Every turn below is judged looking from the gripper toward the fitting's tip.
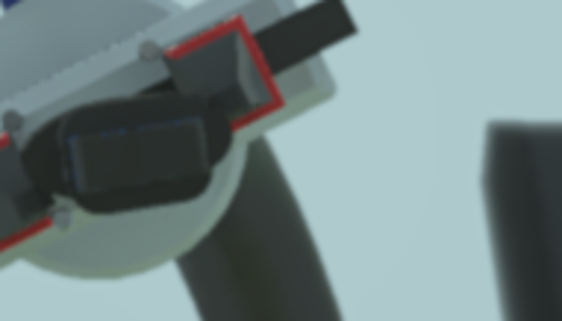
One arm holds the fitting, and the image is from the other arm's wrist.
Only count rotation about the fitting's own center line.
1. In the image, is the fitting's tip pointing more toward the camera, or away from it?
Toward

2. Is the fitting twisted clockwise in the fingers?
No
